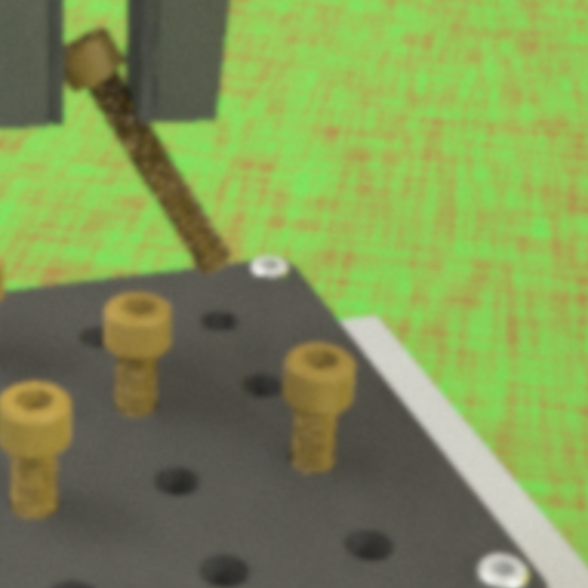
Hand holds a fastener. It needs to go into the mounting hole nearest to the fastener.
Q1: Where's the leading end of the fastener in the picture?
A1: (216, 264)
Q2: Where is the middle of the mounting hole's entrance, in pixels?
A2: (219, 321)
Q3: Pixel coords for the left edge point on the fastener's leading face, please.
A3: (199, 272)
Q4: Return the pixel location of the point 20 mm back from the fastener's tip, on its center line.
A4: (149, 156)
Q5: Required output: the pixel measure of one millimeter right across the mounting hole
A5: 6.3
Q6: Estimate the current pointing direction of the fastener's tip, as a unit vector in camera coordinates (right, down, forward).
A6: [0.51, 0.81, 0.30]
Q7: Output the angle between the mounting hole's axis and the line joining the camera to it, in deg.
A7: 60.0
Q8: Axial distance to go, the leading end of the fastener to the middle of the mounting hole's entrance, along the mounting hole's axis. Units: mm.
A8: 12.0 mm
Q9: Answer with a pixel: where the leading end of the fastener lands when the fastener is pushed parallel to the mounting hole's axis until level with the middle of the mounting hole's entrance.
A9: (212, 332)
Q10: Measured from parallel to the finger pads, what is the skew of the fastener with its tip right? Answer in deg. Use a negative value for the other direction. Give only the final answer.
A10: 30.7
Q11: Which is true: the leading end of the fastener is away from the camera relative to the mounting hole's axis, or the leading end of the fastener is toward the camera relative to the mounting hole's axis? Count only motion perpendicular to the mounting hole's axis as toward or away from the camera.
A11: toward
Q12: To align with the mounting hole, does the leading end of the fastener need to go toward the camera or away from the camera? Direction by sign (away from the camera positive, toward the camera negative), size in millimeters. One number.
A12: 3.5
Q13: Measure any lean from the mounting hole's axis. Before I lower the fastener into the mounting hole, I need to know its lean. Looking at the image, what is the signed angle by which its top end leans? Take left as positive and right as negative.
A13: 32.6°
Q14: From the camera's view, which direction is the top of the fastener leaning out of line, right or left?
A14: Left
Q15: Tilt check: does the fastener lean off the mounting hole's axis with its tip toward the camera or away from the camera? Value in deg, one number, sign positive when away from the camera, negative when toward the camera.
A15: -5.1
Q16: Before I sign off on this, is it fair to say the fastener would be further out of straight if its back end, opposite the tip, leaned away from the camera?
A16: Yes
